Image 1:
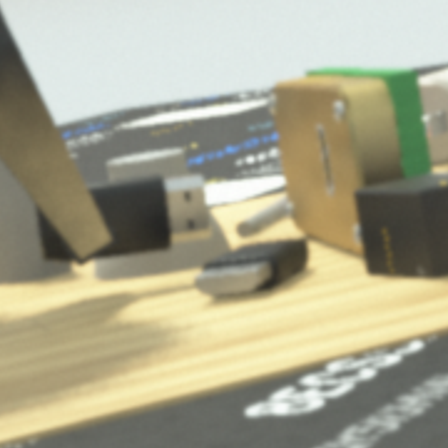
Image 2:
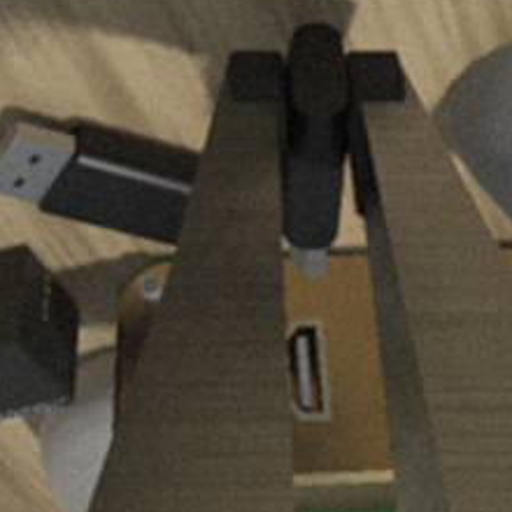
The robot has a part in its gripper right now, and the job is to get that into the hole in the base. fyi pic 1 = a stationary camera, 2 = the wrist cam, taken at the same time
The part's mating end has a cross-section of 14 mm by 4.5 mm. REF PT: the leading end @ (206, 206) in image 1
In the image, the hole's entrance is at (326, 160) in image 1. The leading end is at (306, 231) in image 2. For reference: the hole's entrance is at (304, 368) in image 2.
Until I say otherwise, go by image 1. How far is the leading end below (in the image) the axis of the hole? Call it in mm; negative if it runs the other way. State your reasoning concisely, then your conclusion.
Leading end at (206, 206), hole at (326, 160)
Gap along the axis ≈ 28.8 mm
Pushed straight in, it lands at (330, 184)
Its miss has a component of 24.2 px toward the bottom of the picture
Scale that way ≈ 4.43 px/mm
Offset = 24.2 / 4.43 = 5.5 mm
Answer: +5.5
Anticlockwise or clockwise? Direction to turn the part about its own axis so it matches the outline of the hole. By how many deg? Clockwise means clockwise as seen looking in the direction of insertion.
3° anticlockwise
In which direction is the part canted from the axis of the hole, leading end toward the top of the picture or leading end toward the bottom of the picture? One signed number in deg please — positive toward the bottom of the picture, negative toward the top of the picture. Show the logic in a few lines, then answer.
Leading end at (206, 206)
30 mm back along its center line: (73, 224)
If it were straight, that would be at (74, 230)
The difference has a component of 6.5 px toward the top of the picture
At about 4.5 px/mm, that's 6.5 / 4.5 = 1.4 mm
Its tail end leans asin(1.4 / 30) = 3° that way, so its leading end points toward the bottom of the picture
Answer: +3
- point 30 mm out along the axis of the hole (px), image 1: (196, 183)
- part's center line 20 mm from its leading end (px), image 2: (312, 150)
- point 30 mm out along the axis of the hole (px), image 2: (309, 260)
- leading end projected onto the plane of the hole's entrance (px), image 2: (301, 335)
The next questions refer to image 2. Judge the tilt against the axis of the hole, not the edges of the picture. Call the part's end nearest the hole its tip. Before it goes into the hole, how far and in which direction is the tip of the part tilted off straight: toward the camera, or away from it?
3° away from the camera
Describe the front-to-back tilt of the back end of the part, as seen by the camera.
Leaning toward the camera
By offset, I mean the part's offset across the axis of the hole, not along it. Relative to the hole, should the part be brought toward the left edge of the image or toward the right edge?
It should be brought toward the right edge.
